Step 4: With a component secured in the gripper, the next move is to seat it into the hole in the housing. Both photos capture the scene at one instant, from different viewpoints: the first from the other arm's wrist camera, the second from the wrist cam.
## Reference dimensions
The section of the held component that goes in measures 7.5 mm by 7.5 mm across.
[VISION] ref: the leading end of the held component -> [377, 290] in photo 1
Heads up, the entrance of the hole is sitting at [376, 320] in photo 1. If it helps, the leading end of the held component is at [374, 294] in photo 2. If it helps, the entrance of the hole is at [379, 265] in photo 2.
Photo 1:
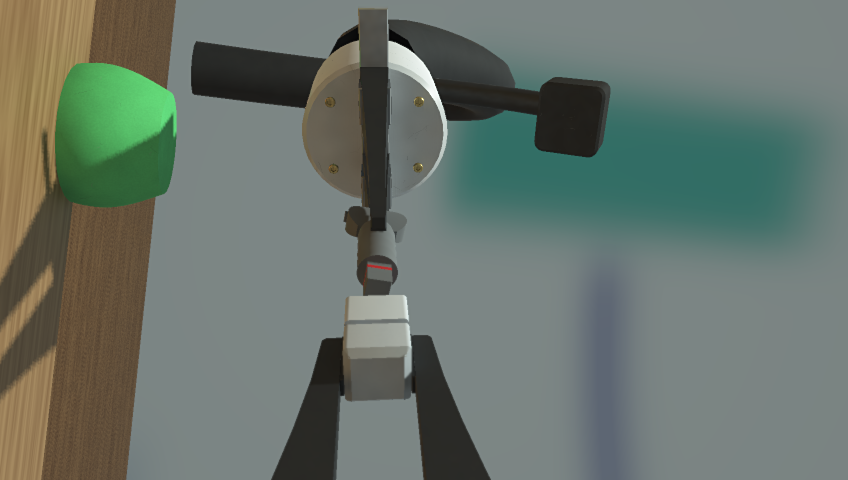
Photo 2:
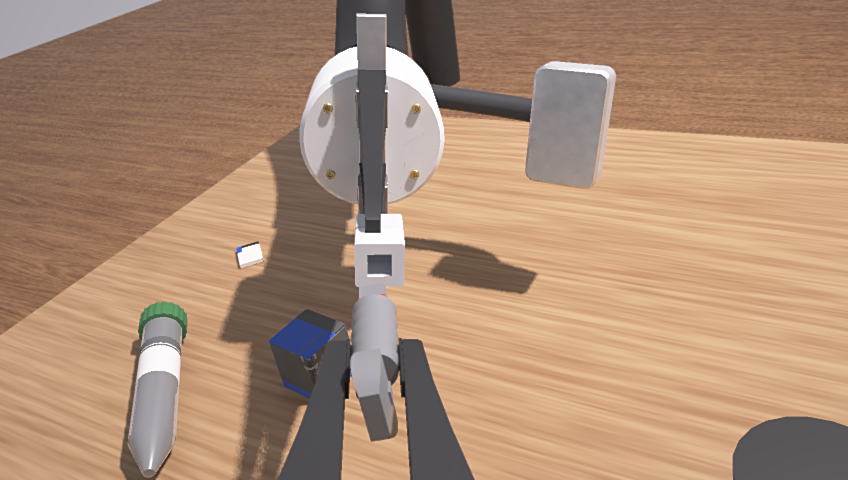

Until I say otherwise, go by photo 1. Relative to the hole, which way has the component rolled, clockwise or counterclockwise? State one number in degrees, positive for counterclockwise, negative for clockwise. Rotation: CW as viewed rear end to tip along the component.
11.5

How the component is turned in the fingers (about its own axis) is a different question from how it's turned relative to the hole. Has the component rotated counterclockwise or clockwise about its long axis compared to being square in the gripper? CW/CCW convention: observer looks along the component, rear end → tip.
counterclockwise

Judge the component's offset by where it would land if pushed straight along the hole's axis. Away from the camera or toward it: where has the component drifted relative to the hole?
Away from it
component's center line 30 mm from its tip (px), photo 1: [376, 242]
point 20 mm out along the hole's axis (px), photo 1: [375, 282]
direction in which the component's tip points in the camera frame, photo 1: [0.08, 0.46, -0.89]
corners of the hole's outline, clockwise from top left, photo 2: [367, 254], [392, 254], [392, 276], [367, 276]
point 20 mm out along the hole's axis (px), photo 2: [380, 299]
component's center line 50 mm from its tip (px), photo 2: [375, 411]
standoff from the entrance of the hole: 18.3 mm
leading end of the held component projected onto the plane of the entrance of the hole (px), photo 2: [374, 264]
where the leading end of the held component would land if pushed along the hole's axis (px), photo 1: [378, 326]
